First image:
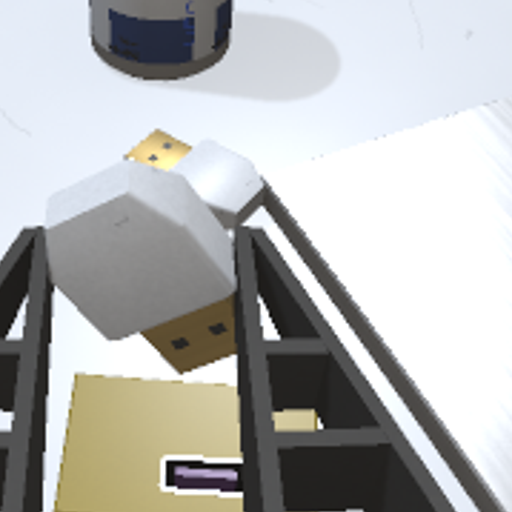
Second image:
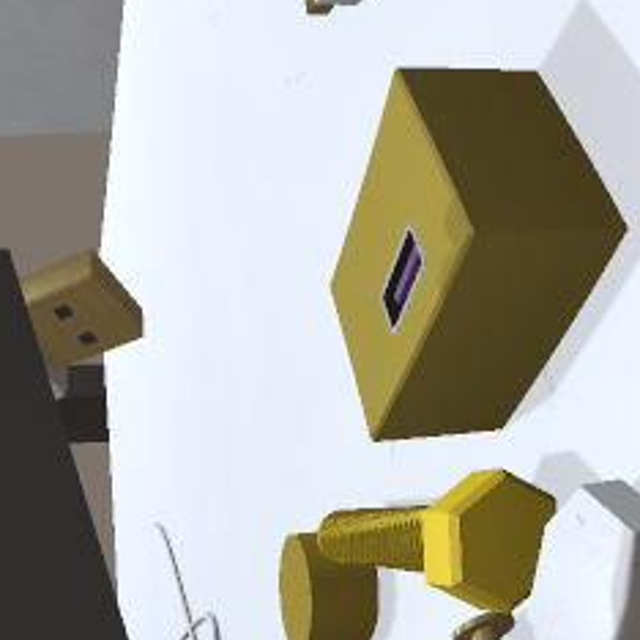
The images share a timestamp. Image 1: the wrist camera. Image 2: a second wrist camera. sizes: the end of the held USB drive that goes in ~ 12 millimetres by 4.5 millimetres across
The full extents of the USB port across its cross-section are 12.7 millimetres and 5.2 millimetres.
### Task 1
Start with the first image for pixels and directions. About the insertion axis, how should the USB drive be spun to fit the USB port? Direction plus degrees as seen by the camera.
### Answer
CW 5°

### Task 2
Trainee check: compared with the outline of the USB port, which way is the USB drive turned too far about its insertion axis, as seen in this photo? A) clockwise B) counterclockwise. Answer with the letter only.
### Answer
B

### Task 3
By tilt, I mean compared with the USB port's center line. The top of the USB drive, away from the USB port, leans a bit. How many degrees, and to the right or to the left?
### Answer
32° to the left
